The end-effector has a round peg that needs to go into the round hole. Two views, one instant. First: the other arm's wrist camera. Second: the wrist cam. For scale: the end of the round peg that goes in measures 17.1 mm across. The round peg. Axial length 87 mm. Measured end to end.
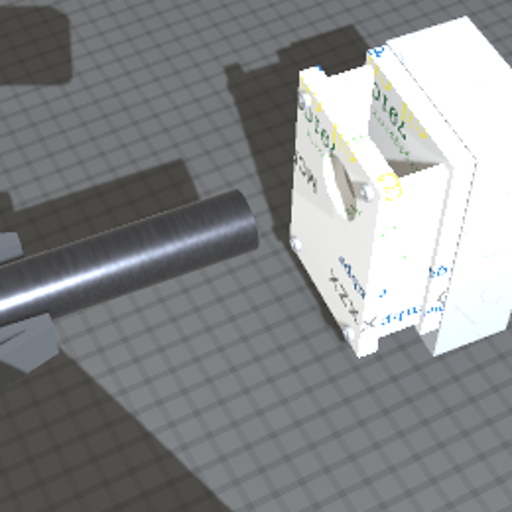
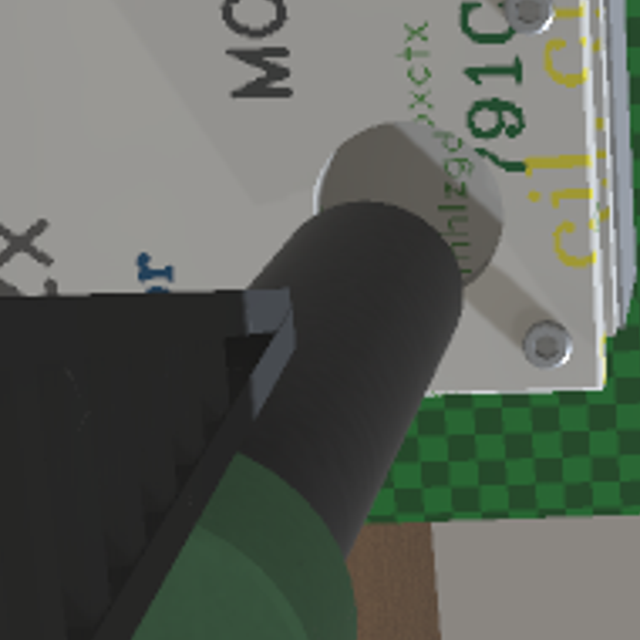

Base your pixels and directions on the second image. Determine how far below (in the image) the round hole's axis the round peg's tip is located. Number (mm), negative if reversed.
1

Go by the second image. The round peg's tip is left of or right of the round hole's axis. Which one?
Right

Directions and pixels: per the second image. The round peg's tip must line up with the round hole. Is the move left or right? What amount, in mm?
Left, 1 mm

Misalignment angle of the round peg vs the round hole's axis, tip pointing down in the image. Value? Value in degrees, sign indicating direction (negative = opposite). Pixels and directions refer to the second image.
0

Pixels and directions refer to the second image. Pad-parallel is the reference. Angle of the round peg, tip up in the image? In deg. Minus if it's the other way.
0
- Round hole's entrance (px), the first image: [339, 186]
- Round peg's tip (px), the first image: [245, 219]
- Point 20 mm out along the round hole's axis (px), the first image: [271, 209]
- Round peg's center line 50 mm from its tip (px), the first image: [63, 280]
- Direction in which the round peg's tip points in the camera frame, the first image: [0.93, -0.30, 0.23]
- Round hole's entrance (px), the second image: [408, 213]
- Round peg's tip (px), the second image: [369, 291]
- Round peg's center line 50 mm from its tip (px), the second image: [249, 476]
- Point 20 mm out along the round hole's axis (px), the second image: [376, 261]
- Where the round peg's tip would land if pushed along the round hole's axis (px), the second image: [414, 221]
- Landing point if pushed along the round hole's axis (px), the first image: [340, 187]

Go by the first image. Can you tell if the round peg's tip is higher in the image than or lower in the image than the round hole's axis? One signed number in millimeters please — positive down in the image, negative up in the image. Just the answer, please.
0
